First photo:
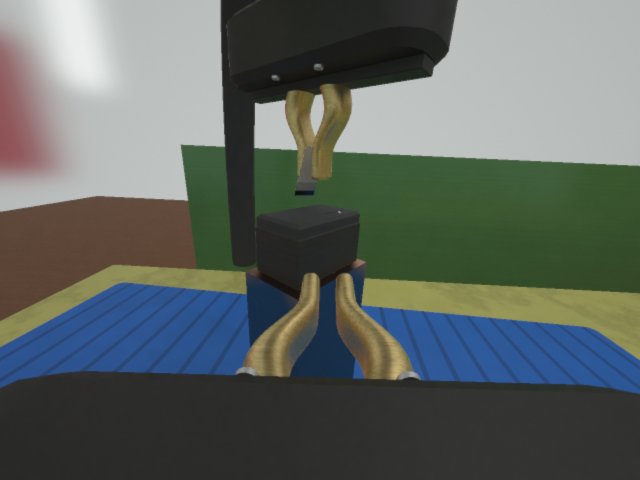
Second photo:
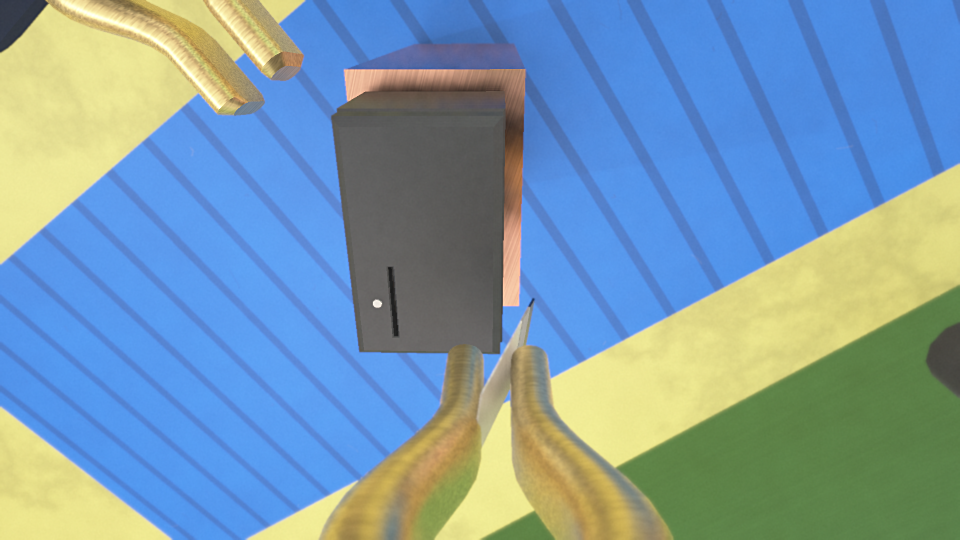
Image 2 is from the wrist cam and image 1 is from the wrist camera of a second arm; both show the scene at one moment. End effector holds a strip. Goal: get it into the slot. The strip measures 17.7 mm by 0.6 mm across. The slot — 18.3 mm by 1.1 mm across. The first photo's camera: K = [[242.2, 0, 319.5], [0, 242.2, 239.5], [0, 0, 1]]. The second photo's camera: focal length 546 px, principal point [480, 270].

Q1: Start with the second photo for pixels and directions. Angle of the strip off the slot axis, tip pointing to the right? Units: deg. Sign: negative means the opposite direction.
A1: 17

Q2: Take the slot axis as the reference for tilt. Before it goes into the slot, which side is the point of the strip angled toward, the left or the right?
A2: It's angled toward the right.

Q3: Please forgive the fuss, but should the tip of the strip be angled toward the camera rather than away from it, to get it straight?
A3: No

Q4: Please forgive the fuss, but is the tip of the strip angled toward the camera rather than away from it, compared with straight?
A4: Yes

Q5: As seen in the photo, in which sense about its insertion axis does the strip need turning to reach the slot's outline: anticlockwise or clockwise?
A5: anticlockwise

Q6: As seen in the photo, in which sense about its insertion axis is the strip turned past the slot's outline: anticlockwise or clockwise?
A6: clockwise

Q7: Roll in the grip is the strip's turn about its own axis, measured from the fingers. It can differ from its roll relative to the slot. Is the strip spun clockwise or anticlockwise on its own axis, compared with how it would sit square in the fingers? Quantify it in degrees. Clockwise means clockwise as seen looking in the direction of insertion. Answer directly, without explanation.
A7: clockwise, 7°
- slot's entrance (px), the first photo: [334, 211]
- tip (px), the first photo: [304, 195]
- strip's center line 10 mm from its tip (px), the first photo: [307, 182]
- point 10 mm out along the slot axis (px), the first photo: [335, 195]
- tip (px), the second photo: [527, 332]
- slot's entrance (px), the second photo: [393, 303]
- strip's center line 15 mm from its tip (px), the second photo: [507, 370]
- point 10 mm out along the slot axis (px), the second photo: [385, 325]
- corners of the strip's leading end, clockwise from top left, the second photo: [532, 298], [534, 299], [522, 363], [520, 362]
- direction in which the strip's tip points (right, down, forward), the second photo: [0.33, -0.41, 0.85]
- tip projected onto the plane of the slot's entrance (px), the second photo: [526, 318]
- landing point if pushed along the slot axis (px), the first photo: [303, 203]
